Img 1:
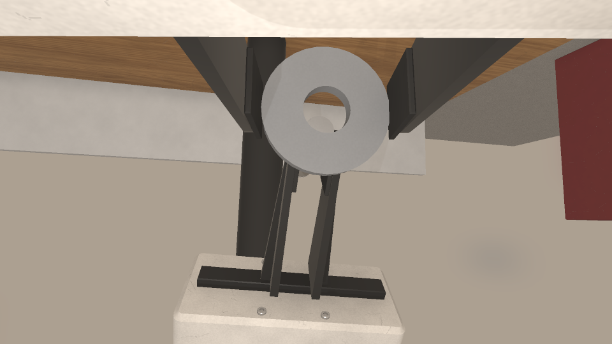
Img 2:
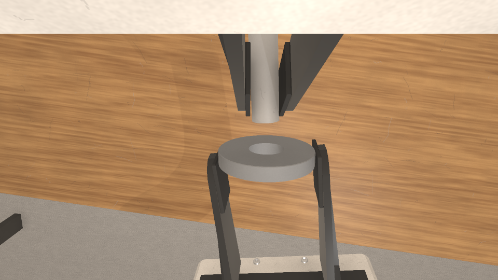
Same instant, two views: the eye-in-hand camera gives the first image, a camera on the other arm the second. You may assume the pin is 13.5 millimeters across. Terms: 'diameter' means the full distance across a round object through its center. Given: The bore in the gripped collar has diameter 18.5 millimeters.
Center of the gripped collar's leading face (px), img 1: (323, 114)
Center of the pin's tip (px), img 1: (319, 130)
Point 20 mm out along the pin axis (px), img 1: (324, 119)
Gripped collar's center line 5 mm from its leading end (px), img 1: (325, 110)
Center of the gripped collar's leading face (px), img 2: (266, 148)
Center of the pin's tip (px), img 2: (265, 120)
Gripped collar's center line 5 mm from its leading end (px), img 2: (266, 157)
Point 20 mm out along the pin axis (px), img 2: (266, 158)
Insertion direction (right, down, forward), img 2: [-0.05, -0.95, -0.29]
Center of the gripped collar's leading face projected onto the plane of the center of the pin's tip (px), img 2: (265, 118)
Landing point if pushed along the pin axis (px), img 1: (319, 123)

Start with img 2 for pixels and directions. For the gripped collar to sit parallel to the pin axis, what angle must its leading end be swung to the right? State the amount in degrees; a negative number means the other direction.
-3

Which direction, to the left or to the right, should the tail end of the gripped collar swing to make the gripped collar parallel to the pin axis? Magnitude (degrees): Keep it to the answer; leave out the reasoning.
Right, 3°

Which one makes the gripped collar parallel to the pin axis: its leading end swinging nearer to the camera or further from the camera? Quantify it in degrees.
0°

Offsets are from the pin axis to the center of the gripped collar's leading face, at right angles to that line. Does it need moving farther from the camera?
No.

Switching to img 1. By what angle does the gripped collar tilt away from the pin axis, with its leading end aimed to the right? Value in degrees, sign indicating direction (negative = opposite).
-3

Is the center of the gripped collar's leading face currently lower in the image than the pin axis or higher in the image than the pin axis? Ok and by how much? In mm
Higher, 3.2 mm
